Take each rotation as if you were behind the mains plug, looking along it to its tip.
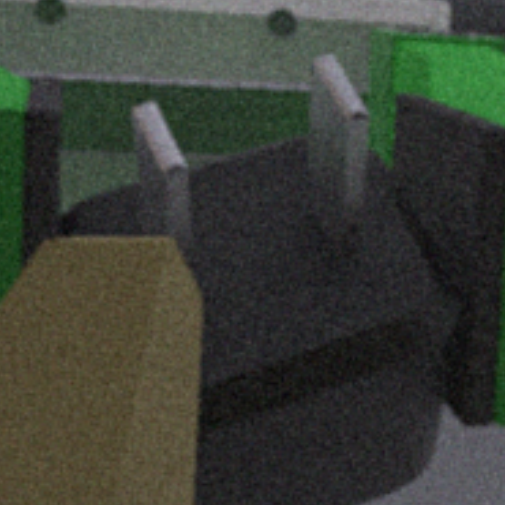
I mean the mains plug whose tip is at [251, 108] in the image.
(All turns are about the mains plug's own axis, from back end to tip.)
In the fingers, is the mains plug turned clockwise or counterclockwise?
clockwise
